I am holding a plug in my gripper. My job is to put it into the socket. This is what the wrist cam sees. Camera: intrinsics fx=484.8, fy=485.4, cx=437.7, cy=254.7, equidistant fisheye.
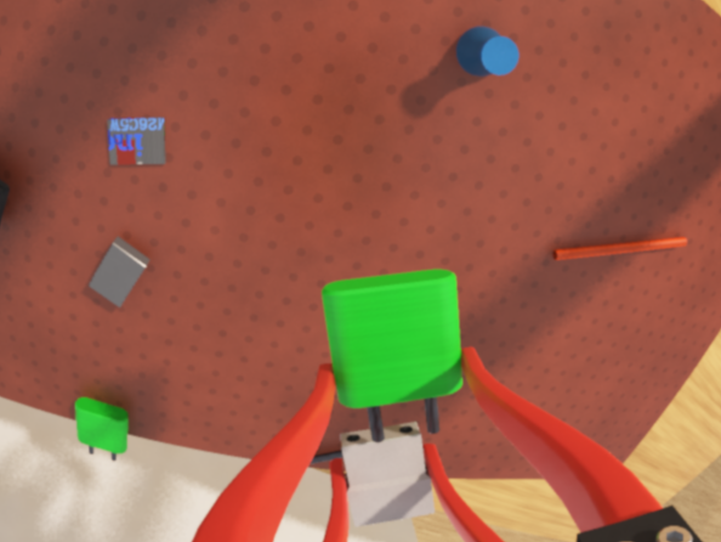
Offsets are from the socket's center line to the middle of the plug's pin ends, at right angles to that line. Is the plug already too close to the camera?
Yes
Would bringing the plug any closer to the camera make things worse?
Yes
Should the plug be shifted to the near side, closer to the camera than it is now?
No
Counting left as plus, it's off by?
-9.0 mm
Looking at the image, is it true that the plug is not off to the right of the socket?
No
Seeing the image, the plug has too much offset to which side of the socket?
The right
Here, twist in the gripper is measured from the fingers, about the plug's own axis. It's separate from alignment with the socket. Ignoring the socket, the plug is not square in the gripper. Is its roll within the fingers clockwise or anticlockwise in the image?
Anticlockwise
